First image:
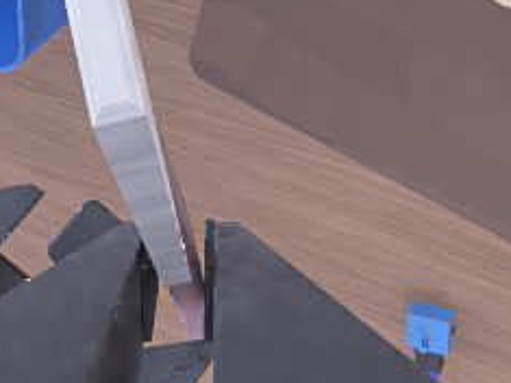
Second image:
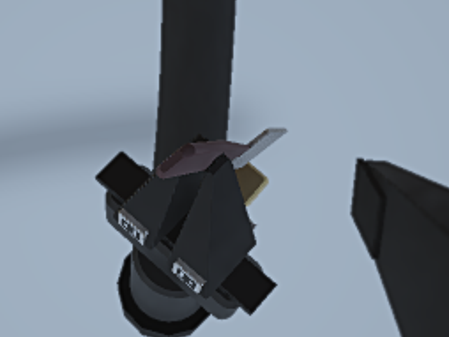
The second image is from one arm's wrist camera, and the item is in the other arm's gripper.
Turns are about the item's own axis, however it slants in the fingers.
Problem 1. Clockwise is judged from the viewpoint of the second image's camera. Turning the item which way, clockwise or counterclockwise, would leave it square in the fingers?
counterclockwise
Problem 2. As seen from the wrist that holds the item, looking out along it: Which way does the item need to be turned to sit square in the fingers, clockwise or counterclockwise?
clockwise
